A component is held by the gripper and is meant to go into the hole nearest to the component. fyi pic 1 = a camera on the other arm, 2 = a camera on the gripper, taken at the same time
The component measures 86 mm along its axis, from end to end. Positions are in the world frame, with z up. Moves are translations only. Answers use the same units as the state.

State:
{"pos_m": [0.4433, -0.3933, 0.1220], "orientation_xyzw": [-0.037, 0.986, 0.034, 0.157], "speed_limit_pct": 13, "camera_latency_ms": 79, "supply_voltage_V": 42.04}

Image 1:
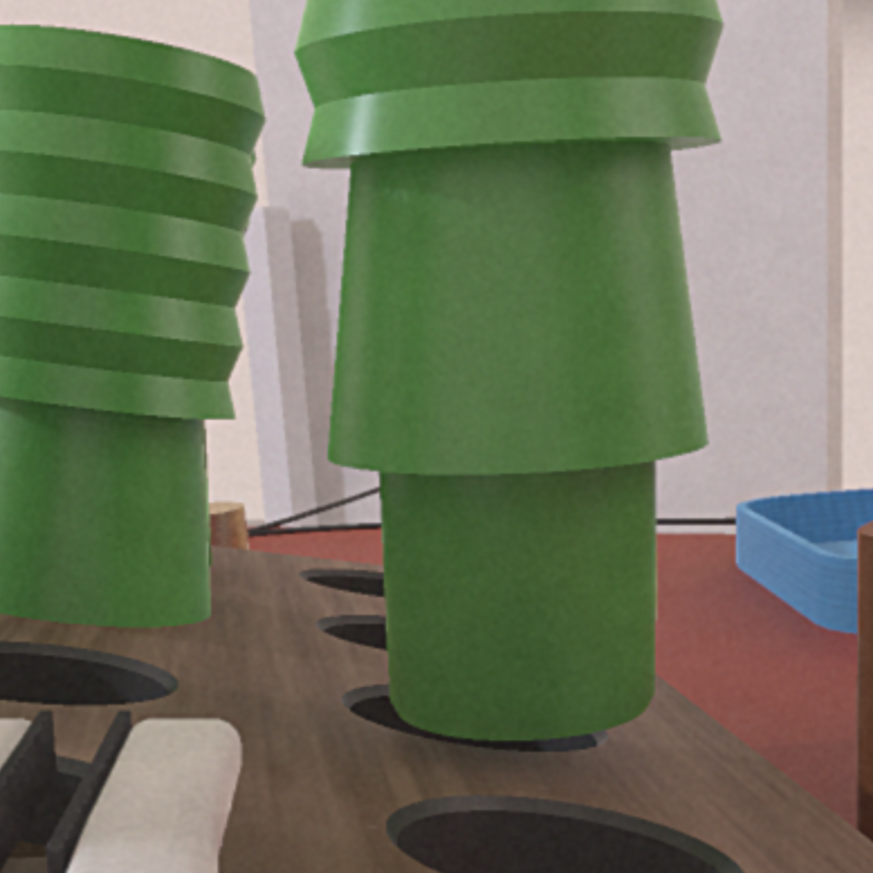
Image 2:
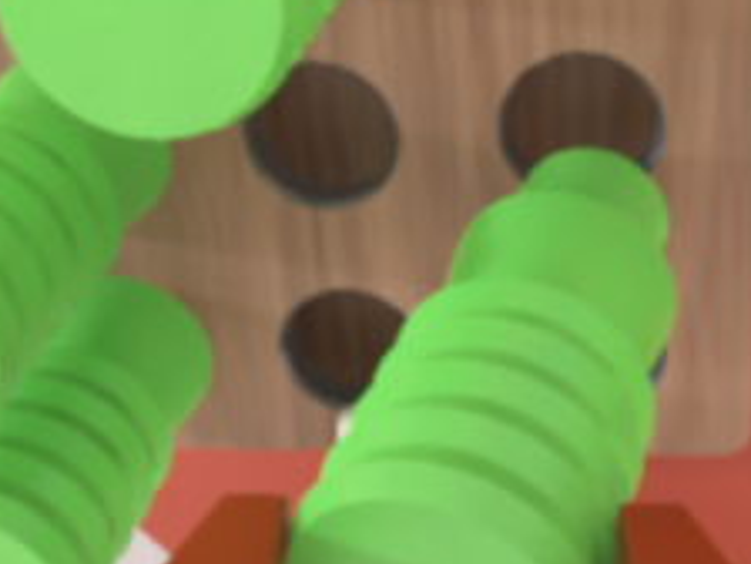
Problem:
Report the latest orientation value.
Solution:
[-0.037, 0.986, 0.034, 0.157]
